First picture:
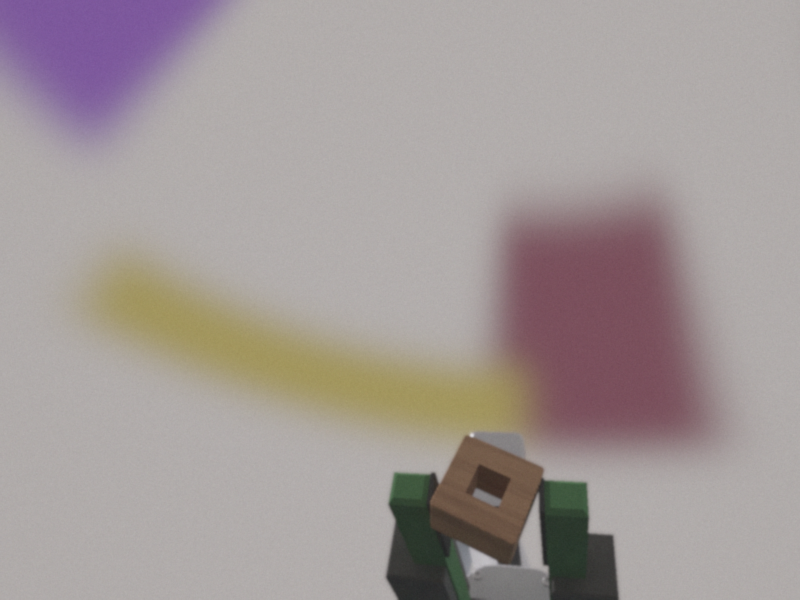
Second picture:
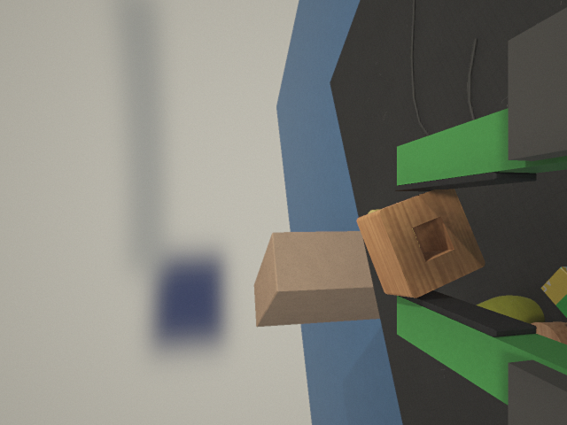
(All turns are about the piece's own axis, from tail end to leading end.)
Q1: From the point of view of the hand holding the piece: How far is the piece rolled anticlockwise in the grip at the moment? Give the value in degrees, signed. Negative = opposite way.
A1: +19

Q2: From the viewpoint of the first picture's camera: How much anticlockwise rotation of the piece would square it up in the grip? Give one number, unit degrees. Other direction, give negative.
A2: +19

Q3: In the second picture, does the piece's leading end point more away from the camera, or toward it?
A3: Away

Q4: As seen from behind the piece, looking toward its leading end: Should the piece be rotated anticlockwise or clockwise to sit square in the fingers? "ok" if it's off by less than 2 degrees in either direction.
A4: Clockwise

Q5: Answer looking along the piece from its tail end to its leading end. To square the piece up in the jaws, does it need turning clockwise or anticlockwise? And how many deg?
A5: Clockwise, 19 degrees
